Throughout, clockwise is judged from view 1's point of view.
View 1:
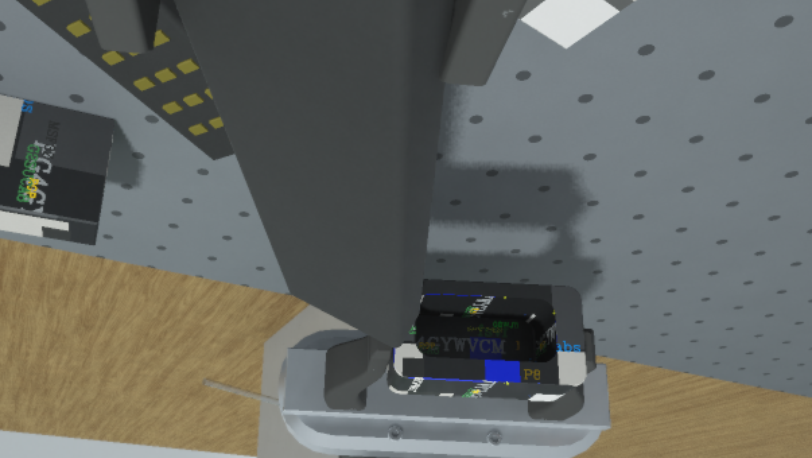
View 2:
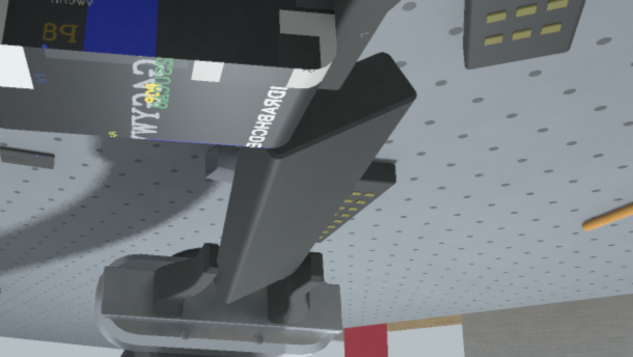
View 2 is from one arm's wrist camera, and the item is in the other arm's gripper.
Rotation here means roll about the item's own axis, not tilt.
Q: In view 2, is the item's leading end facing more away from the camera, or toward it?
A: Toward
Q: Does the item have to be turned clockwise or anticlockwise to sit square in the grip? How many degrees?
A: Anticlockwise, 27°
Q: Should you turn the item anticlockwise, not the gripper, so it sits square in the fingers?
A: Yes
